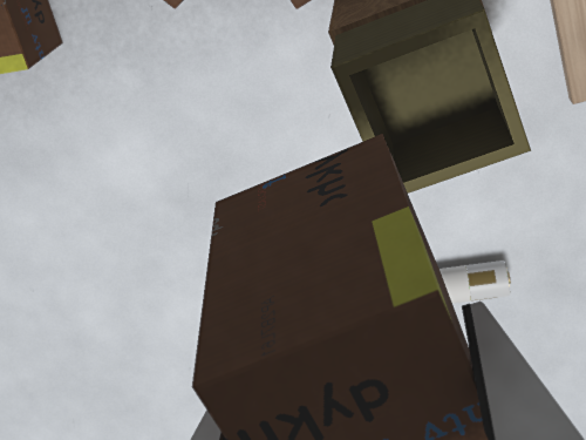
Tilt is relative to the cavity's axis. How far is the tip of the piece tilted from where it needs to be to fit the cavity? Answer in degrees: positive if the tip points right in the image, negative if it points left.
-7°

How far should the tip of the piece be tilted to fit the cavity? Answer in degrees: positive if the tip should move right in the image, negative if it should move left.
+7°

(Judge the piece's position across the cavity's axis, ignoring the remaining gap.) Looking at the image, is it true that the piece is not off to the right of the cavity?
Yes

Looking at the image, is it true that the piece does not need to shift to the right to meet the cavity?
No

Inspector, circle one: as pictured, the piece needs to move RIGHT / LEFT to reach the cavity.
Right

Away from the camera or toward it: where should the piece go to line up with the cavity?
Toward it

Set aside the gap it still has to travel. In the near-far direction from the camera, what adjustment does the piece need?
Move it nearer the camera.
